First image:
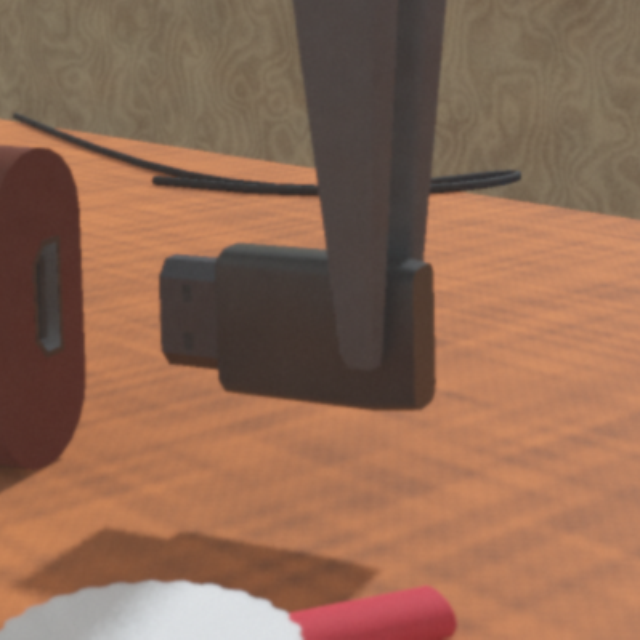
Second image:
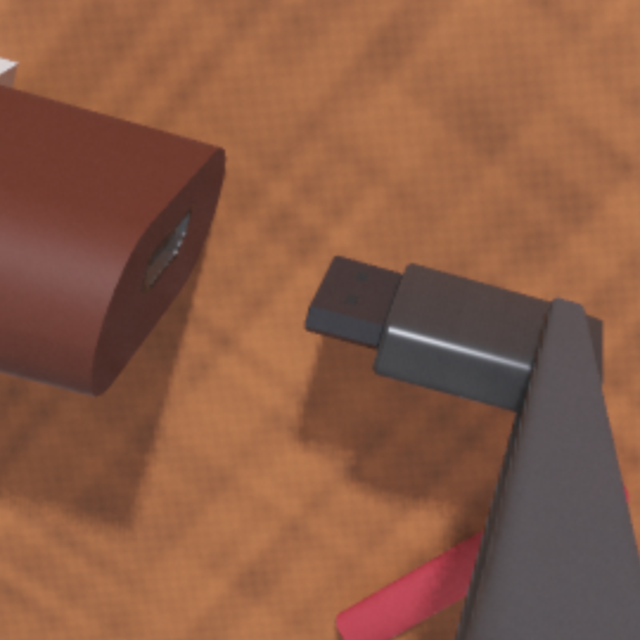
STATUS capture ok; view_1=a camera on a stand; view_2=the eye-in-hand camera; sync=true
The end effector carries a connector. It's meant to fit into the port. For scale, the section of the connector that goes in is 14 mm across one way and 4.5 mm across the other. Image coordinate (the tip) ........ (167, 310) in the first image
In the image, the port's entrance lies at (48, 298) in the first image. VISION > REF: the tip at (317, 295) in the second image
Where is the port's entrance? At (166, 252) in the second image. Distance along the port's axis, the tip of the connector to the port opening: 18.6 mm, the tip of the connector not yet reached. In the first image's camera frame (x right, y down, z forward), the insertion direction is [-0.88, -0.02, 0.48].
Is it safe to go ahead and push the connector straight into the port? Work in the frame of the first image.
Yes. It's lined up and straight, so push it straight in.
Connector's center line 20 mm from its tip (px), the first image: (308, 324)
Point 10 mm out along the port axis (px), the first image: (111, 304)
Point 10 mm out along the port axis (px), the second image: (248, 275)
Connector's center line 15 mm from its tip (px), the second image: (437, 327)
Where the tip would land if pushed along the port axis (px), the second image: (166, 253)
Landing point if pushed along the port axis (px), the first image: (47, 297)
